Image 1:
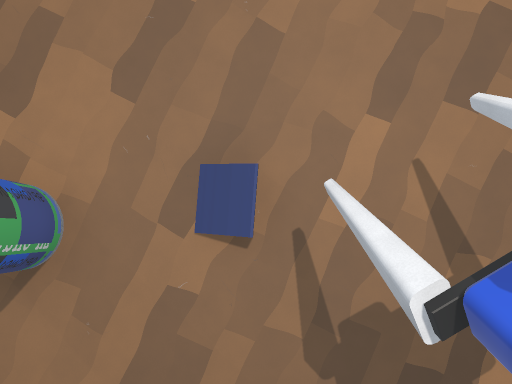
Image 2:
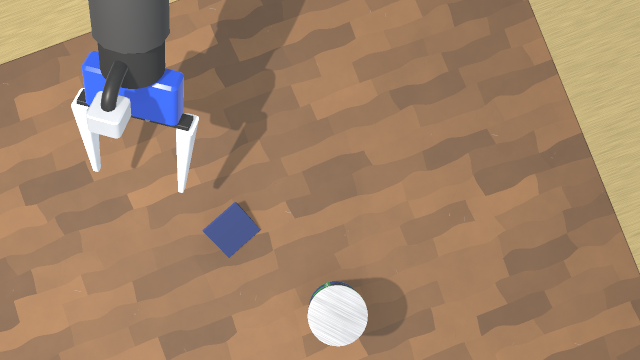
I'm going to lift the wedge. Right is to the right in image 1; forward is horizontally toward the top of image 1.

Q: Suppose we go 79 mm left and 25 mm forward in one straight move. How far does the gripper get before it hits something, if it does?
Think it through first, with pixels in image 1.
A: Path of the gripper's tip: (402, 142) to (267, 101)
Height above the table: 94 mm to 94 mm
Nothing is in the way.
Answer: All the way
